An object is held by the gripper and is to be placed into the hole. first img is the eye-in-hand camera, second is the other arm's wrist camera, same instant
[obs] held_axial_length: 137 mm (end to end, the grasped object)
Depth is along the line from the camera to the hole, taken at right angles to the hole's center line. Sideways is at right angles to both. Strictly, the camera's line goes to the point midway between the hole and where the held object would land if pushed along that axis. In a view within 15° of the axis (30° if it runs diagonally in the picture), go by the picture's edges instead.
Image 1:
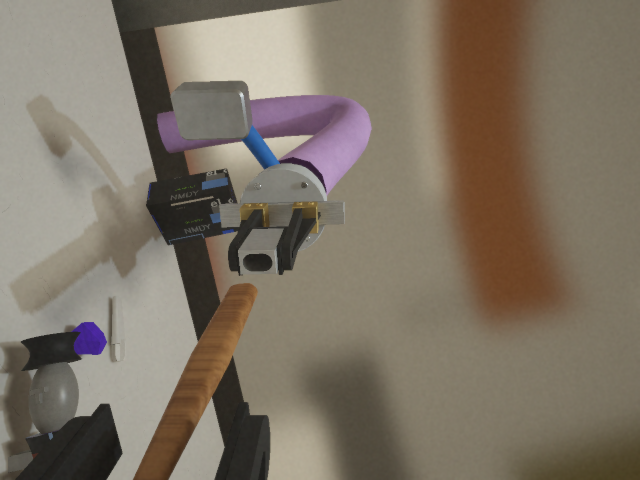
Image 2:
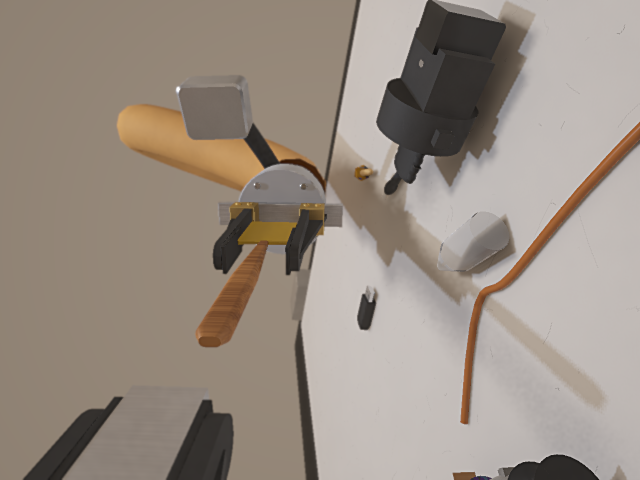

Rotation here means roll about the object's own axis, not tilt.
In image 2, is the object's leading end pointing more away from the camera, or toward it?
Toward
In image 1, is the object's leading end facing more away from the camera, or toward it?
Away
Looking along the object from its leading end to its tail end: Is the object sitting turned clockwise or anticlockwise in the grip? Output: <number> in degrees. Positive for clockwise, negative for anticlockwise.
0
